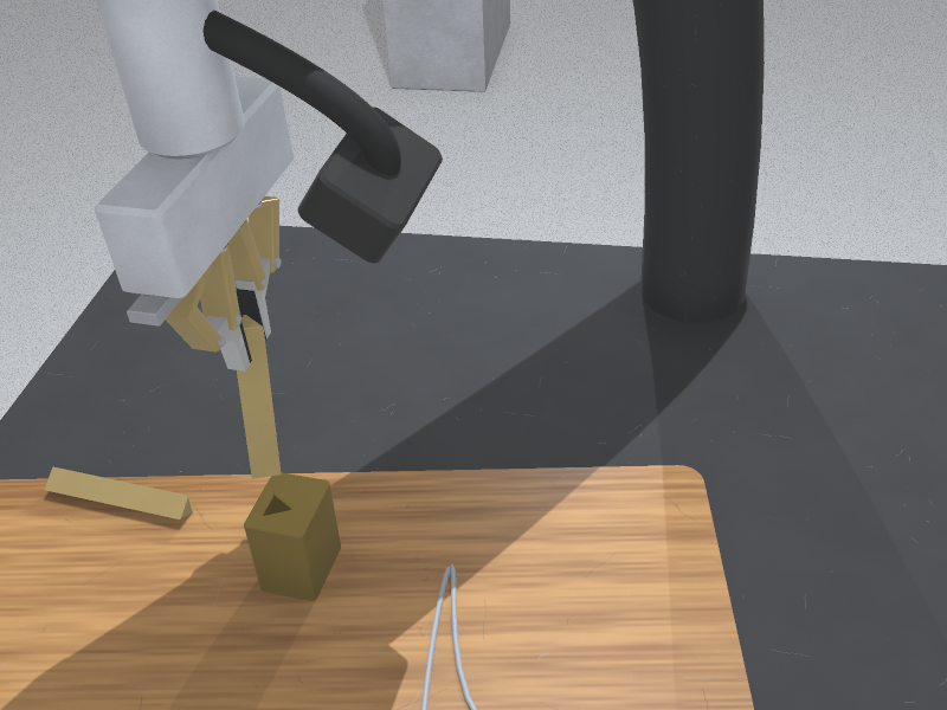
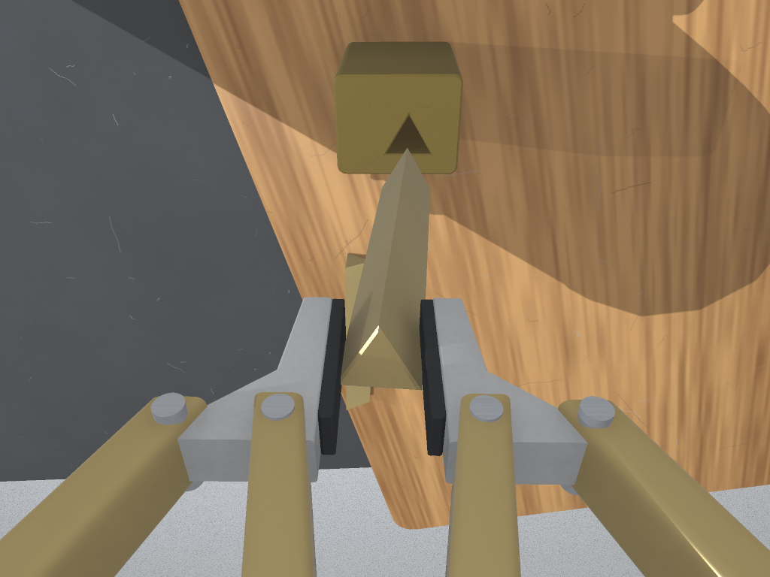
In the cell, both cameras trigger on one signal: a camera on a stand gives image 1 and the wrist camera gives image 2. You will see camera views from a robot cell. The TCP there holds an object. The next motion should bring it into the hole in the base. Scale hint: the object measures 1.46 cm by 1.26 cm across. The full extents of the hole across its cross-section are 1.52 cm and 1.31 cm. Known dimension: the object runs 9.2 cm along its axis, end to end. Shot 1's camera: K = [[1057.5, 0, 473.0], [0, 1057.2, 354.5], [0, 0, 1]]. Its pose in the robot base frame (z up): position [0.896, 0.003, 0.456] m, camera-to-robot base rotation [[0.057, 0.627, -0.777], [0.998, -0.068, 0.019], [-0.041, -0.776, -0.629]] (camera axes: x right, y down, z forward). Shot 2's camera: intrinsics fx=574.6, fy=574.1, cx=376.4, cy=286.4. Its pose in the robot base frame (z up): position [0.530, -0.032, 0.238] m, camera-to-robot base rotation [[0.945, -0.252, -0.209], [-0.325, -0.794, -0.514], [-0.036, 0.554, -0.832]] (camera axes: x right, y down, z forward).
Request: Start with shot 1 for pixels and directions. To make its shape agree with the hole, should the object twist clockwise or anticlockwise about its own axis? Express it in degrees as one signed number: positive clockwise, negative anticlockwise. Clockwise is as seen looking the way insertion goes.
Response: -1
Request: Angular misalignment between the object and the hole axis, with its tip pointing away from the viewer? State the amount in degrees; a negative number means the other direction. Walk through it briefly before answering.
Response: If it were straight, the object would be seen about 46° from end-on
It's seen about 48° from end-on
Its back end leans 48 - 46 = 2° away from the viewer, so its tip points toward the viewer
=> -2
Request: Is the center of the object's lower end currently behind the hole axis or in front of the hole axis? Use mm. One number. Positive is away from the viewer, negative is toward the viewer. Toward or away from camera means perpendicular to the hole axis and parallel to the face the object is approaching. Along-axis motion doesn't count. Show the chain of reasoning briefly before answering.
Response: Shot 1: tip at x=265, y=471, hole at x=275, y=506
Shot 2: tip at x=406, y=174, hole at x=408, y=141
Let g be the gap along the axis, d the offset away from shot 1's camera, and s the offset to the right in shot 1
s ≈ -1.0 mm
In shot 1 it looks 18.1 mm out along the axis: 0.7 g + 0.71 d = 18.1
In shot 2 it looks -0.9 mm across the axis (right is positive): -0.87 d - 0.5 s = -0.9
Solving: g = 24.2 mm, d = 1.6 mm
=> 1.6
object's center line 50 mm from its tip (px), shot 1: x=255, y=394
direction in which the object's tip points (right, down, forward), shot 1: [-0.02, 0.80, 0.60]
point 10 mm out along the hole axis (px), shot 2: x=408, y=152
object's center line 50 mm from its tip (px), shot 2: x=395, y=251
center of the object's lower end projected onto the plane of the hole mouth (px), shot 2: x=406, y=146
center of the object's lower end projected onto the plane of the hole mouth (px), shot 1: x=273, y=504
